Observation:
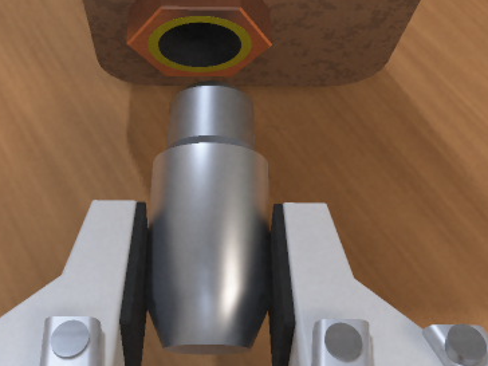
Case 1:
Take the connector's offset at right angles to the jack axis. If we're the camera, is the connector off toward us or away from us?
away from us

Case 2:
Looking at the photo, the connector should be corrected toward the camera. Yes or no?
Yes

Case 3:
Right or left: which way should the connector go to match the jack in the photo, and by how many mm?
Left, 2.2 mm

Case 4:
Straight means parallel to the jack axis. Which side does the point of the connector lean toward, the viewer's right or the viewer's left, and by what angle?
The viewer's right, 2°
